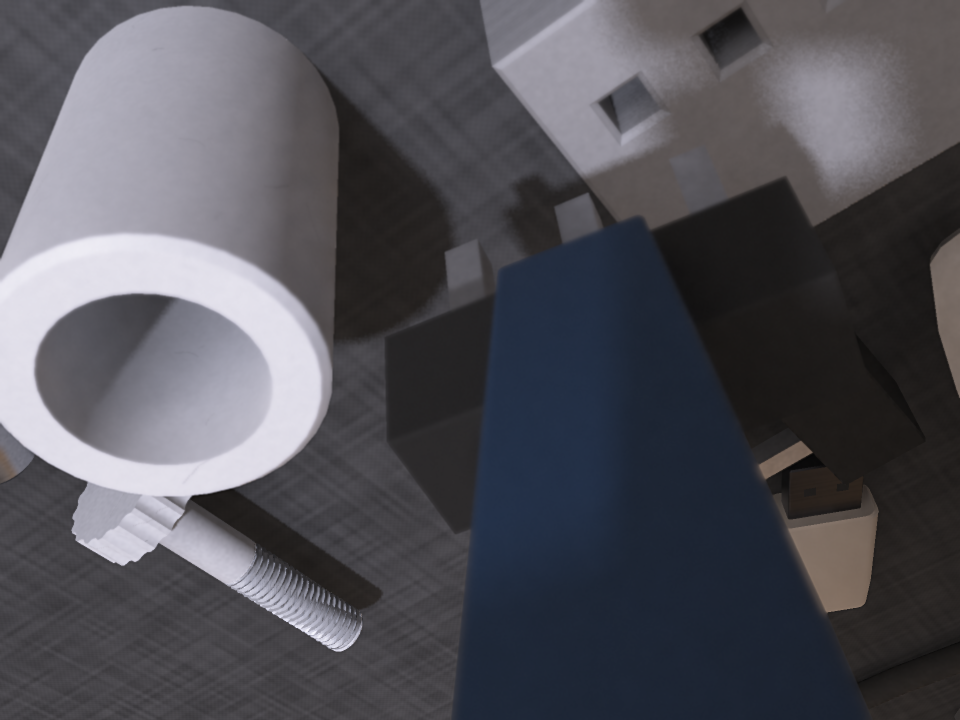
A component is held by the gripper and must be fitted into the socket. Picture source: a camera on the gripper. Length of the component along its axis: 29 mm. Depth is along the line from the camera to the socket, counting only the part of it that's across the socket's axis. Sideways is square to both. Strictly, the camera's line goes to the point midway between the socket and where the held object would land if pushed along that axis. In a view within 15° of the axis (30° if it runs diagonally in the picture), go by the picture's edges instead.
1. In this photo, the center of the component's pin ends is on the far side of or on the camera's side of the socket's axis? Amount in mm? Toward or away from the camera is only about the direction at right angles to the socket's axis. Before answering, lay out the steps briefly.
Leading end at (577, 213), socket at (732, 42)
Gap along the axis ≈ 10.6 mm
Pushed straight in, it lands at (563, 158)
Its miss has a component of 41.0 px away from the camera
Scale that way ≈ 8.39 px/mm
Offset = 41.0 / 8.39 = 4.9 mm
=> far side, 4.9 mm
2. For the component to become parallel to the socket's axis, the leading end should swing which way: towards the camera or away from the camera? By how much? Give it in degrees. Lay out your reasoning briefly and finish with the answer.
If it were straight, the component would be seen about 35° from end-on
It's seen about 35° from end-on
Its back end leans 35 - 35 = 0°
=> 0°
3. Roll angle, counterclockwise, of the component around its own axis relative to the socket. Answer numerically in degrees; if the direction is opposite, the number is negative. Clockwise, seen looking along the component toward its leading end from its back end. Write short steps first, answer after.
Across its leading end, its midline runs from (452, 265) to (709, 159)
Matched to the socket, that would run from (466, 283) to (698, 136)
So it's rolled about 12° clockwise
=> -12
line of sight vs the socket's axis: 30°
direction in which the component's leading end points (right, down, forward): [-0.08, -0.66, 0.75]
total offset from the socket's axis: 20.7 mm
